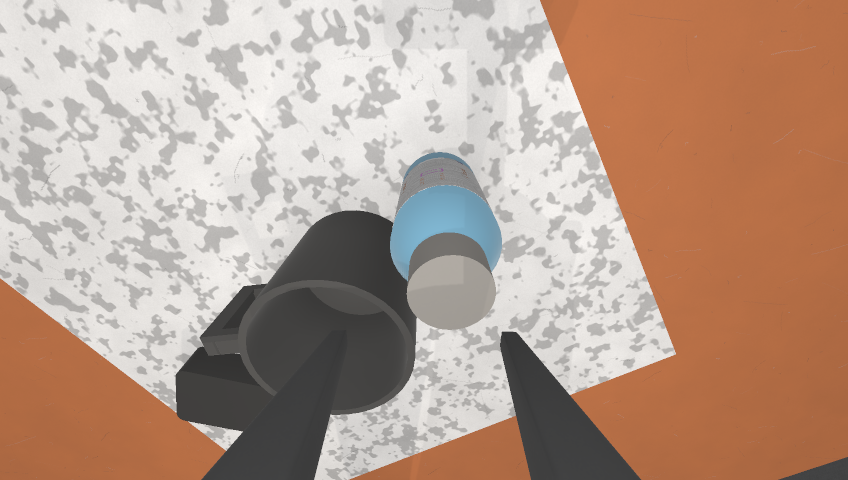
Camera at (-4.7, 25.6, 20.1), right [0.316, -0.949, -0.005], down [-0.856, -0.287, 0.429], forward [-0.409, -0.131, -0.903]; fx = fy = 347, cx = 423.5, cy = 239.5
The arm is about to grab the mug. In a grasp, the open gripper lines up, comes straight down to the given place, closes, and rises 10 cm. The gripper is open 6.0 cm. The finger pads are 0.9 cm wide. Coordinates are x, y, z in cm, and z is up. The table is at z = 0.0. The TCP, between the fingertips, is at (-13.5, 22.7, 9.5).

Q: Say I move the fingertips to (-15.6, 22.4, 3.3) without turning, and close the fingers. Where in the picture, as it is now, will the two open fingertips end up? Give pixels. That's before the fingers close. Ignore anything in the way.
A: (367, 293) and (471, 294)

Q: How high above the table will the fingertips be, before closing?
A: 3.3 cm

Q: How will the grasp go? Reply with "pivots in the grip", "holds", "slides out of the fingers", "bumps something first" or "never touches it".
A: holds
